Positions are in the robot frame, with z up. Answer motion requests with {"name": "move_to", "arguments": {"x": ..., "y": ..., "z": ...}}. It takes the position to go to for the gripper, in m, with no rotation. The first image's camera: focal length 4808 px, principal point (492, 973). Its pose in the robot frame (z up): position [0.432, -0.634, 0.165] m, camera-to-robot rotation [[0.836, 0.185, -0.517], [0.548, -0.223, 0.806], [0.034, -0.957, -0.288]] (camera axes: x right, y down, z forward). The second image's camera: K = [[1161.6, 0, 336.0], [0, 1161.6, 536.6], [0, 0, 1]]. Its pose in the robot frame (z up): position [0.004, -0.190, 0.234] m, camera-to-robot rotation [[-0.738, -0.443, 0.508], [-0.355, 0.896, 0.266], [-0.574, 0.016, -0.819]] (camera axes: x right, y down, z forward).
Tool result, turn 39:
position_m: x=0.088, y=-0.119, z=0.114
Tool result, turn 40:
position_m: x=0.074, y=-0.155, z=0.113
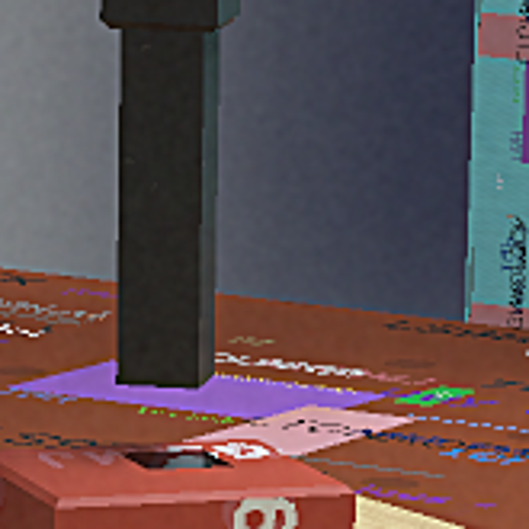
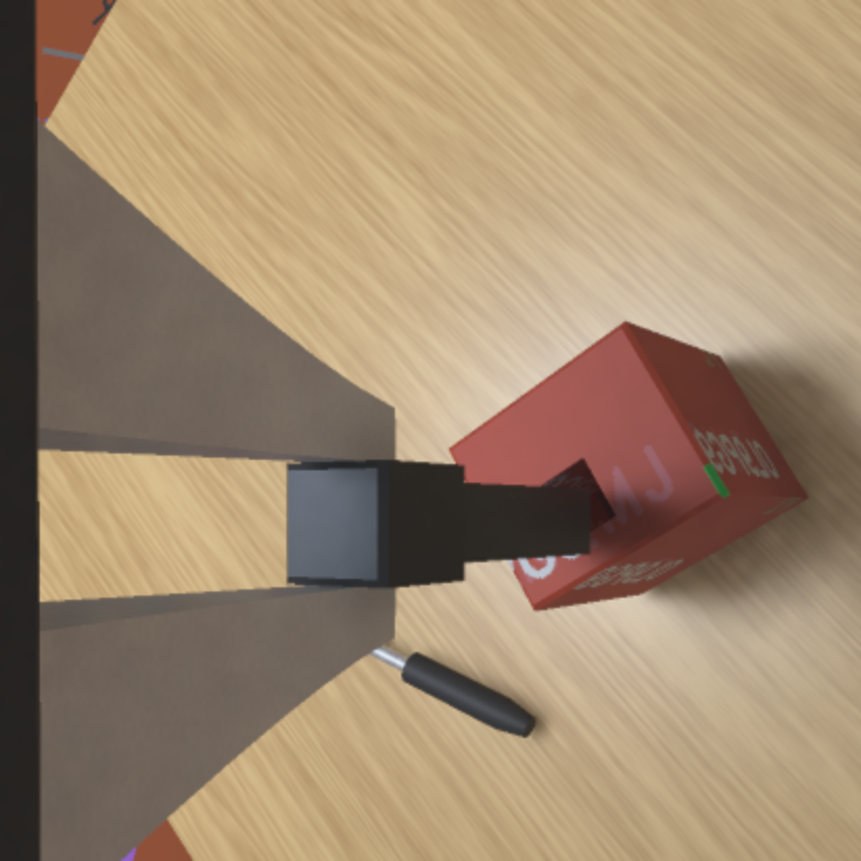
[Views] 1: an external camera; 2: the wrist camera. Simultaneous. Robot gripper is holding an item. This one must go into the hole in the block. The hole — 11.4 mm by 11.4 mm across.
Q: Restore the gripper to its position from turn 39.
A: {"name": "move_to", "arguments": {"x": 0.088, "y": -0.119, "z": 0.114}}
